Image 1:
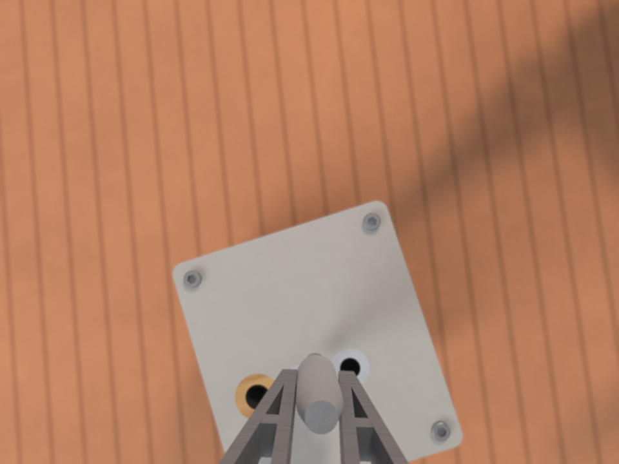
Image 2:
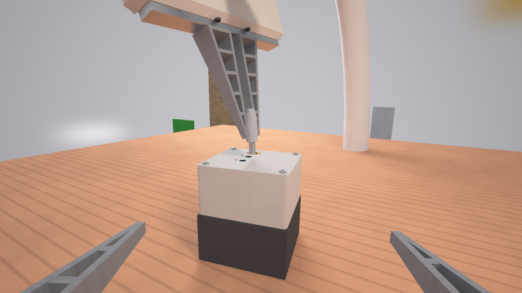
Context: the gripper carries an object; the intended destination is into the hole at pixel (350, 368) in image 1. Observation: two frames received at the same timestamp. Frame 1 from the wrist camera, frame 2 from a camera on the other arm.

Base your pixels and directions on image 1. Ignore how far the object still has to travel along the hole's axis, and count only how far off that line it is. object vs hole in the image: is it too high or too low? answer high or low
high
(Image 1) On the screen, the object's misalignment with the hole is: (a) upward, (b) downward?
(a) upward
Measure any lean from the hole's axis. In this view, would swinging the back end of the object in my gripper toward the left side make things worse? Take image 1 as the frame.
No
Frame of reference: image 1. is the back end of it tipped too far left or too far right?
right
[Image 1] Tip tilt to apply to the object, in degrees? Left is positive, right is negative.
-3°
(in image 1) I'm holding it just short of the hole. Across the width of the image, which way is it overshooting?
To the left.
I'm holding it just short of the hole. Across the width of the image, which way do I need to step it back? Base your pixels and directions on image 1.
To the right.
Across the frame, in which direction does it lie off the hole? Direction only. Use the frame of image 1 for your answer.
left
